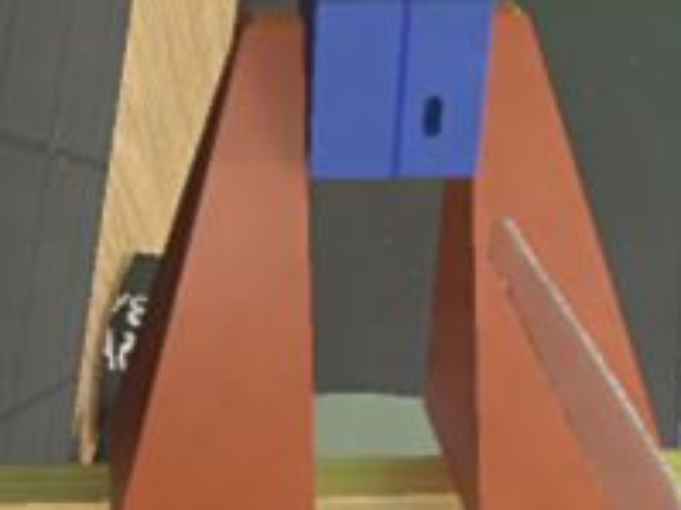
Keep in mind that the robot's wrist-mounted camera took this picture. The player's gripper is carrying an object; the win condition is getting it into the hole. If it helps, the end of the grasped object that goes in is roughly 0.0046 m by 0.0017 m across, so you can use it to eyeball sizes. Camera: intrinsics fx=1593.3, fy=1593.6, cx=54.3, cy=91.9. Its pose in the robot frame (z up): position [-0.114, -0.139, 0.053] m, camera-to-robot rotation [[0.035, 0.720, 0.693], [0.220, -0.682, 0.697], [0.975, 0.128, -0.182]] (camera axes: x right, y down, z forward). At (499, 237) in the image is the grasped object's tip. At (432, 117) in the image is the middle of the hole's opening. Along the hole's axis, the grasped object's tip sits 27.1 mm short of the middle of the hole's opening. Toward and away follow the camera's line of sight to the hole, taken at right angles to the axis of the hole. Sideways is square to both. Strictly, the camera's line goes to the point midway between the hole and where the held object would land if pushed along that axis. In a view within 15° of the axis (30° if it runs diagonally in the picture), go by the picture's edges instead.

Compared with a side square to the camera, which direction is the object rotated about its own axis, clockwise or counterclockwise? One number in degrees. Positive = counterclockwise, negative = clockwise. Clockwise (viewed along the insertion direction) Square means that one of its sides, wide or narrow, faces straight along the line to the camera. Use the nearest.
-32
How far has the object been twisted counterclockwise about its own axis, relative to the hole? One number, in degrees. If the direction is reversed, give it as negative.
-3
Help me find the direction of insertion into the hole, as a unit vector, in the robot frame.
[0.31, 0.93, -0.19]
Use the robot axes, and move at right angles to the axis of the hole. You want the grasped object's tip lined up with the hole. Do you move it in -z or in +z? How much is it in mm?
-z, 1 mm
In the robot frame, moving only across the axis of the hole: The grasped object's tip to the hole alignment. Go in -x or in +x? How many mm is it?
+x, 2 mm
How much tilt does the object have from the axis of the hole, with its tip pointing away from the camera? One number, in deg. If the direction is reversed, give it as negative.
-5
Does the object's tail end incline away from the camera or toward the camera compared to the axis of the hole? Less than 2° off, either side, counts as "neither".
Away
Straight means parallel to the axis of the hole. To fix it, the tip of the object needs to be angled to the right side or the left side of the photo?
It needs to be angled to the right side.
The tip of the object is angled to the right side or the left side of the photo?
It is angled to the left side.
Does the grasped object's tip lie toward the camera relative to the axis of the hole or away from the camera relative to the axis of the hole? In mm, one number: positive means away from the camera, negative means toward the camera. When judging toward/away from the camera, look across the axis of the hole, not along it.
-1
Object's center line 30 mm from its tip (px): (629, 474)
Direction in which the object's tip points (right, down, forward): [-0.07, -0.48, 0.87]
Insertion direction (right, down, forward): [0.03, -0.44, 0.90]
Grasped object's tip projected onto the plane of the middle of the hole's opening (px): (440, 101)
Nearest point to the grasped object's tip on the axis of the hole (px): (489, 255)
